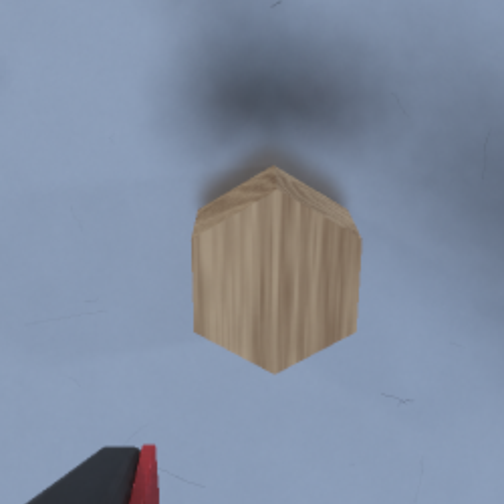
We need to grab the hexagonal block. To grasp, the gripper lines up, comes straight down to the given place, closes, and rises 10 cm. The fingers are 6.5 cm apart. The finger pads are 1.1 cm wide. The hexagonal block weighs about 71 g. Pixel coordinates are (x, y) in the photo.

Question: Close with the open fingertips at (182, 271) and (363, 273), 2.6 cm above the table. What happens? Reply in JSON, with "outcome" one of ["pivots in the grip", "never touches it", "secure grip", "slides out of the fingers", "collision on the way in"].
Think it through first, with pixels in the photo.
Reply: Way in: clear.
The fingers overlap it by 1.6 cm from their tips.
Width at the pads: 5.6 cm
Once gripped, the pads press on it head-on.
Weight: about 71 g
Center of mass: (274, 268), 0.1 cm horizontally from the middle of where it's gripped
The pads can hold that.
Answer: {"outcome": "secure grip"}
